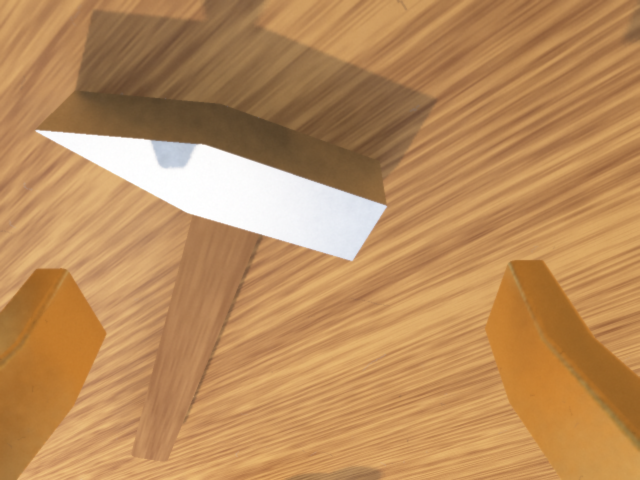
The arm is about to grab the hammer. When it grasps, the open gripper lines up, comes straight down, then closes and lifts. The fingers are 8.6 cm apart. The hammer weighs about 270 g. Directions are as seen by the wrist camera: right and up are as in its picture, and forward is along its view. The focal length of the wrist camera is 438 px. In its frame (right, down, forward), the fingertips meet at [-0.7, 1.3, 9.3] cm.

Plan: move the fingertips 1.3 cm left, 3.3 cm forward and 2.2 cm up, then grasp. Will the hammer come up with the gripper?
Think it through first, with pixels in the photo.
Open fingertips: [105, 212] and [404, 205]
Their height above the table: 1.2 cm
Way in: clear.
The fingers overlap it by 0.9 cm from their tips.
Width at the pads: 5.6 cm
Once gripped, the pads press on it about 10° from head-on.
Weight: about 270 g
Center of mass: [240, 208], 1.2 cm horizontally from the middle of where it's gripped
The pads can hold that.
Answer: Yes

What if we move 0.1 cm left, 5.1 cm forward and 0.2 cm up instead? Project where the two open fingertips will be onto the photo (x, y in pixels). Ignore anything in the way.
[165, 274] and [428, 270]

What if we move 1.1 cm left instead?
[36, 304] and [440, 298]
